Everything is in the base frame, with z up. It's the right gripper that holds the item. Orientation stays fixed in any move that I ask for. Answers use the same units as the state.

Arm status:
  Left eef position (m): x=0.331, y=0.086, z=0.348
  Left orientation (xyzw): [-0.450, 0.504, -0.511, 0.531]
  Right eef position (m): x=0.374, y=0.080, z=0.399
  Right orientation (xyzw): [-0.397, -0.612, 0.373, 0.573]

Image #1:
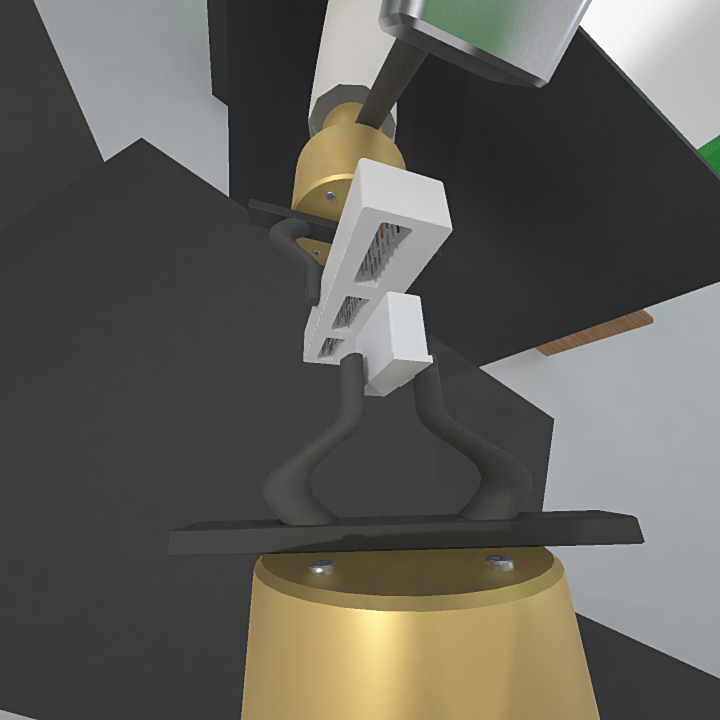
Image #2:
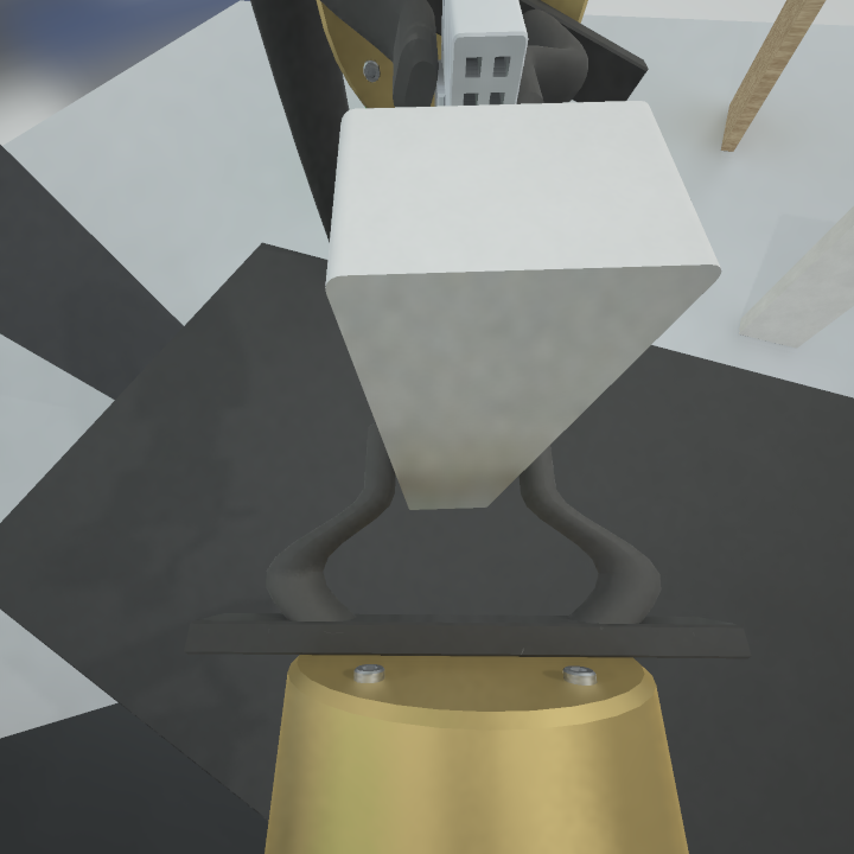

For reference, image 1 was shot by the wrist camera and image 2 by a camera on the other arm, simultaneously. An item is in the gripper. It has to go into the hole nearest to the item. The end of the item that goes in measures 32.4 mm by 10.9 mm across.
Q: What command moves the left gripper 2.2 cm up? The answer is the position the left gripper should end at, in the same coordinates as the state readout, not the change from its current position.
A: x=0.331, y=0.086, z=0.370
